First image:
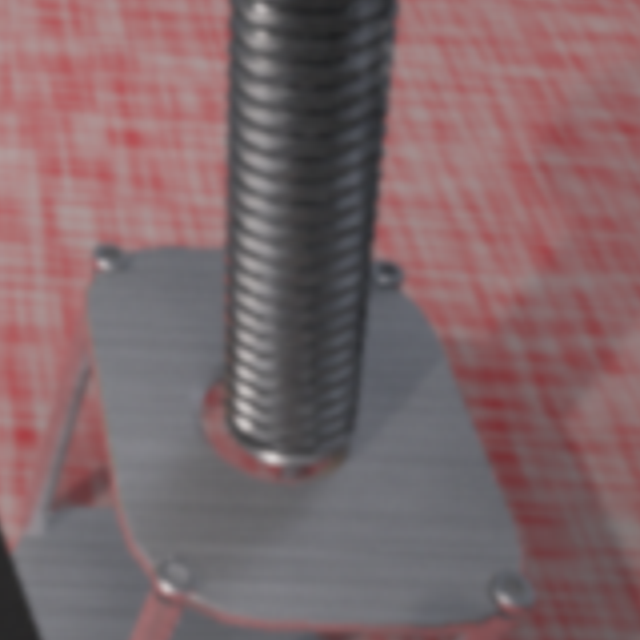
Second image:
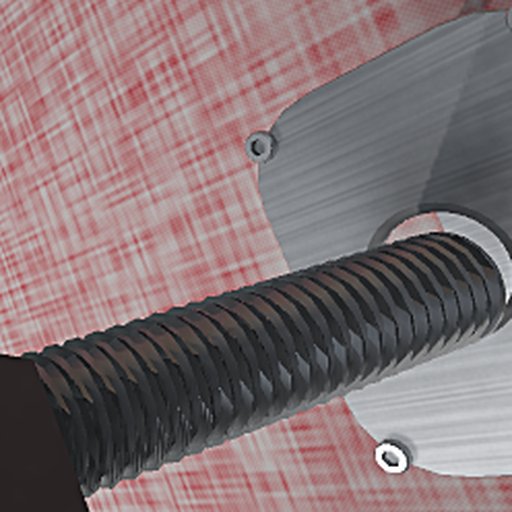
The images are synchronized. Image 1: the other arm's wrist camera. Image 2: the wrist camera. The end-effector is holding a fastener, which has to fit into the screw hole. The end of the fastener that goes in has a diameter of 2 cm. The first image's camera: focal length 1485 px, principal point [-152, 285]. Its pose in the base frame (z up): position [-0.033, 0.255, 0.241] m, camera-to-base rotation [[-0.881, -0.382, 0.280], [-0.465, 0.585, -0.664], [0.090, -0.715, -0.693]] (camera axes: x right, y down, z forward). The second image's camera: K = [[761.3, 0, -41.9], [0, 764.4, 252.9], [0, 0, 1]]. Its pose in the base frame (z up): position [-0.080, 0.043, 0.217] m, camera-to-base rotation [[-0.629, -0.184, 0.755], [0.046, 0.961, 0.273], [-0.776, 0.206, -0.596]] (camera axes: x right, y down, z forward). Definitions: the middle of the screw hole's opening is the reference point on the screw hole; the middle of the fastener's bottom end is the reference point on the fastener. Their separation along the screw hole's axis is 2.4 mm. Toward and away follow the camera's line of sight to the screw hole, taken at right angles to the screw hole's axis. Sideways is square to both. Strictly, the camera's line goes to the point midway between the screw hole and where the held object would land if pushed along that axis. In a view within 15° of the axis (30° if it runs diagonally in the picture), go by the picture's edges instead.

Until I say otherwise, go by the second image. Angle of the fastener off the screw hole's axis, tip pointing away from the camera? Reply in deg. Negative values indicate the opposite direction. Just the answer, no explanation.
-12
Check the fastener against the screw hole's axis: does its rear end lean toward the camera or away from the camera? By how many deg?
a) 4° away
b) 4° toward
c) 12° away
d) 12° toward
c
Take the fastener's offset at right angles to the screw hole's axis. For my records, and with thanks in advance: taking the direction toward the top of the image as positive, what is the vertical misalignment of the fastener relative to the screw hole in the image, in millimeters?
-2.5 mm
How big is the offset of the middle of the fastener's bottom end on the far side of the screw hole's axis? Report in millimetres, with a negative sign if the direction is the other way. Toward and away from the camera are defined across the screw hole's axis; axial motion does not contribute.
-0.9
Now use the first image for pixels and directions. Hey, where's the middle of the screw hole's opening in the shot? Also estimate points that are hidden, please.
[270, 419]
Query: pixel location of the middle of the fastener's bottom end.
[288, 420]
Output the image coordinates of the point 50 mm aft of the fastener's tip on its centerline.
[304, 151]
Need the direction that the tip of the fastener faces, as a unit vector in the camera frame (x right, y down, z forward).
[0.15, 0.75, 0.64]
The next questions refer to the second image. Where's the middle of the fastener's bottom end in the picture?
[448, 286]
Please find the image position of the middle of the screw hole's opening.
[438, 273]
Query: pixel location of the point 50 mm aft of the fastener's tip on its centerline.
[220, 366]
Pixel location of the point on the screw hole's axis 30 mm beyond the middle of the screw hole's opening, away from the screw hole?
[358, 318]
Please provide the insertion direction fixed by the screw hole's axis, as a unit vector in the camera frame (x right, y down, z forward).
[0.78, -0.21, 0.60]
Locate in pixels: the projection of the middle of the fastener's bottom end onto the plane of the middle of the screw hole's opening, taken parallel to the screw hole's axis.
[453, 283]
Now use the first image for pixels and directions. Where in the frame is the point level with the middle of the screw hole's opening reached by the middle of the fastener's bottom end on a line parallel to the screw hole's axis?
[283, 430]
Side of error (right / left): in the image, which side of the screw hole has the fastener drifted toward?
Right
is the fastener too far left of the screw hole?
no
